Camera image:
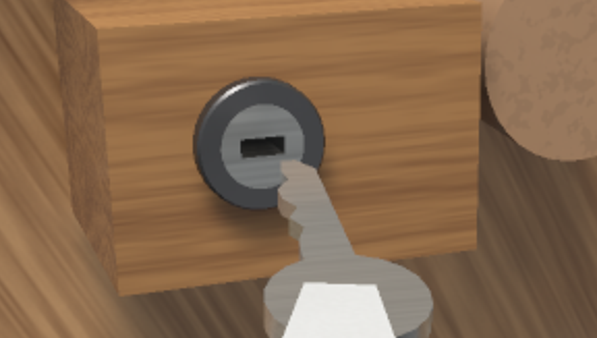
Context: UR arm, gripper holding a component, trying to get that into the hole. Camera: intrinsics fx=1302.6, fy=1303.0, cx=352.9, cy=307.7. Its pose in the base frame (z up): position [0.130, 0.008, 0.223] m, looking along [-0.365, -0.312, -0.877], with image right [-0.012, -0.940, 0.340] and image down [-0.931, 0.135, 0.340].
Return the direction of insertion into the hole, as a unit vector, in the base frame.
[0.00, 0.00, -1.00]
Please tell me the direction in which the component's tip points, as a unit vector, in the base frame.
[0.19, -0.12, -0.98]
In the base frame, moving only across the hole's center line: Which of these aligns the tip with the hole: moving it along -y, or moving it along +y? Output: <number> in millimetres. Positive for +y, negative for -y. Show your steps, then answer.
Move right ≈ -0.6 mm, along [-0.01, -1.00, 0.00]
Move toward the bottom of the picture ≈ -0.7 mm, along [-1.00, 0.01, 0.00]
y: -0.6 × -1.0 + -0.7 × 0.01 = 0.6 mm
Answer: 0.6
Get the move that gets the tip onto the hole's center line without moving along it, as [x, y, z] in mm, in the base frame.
[0.7, 0.6, 0.0]
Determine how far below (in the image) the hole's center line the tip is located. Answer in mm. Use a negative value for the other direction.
0.7
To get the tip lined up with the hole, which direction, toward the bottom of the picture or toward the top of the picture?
up
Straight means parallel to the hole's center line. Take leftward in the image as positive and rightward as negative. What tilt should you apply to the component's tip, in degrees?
6°
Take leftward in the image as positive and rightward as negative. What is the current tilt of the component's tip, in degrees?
-6°
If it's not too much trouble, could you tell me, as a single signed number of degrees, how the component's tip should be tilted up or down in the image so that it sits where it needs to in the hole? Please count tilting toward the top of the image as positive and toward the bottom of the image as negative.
-11°
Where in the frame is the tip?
(287, 168)
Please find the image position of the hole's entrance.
(263, 146)
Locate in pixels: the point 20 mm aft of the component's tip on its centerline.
(317, 239)
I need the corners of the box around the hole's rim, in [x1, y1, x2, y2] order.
[240, 135, 285, 158]
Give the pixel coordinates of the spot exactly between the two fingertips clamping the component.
(338, 319)
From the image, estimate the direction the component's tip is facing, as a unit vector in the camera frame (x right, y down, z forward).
[-0.23, -0.52, 0.82]
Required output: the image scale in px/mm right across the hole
6.8
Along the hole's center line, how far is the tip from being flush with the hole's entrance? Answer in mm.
10.1 mm
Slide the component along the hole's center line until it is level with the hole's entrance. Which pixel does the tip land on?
(267, 151)
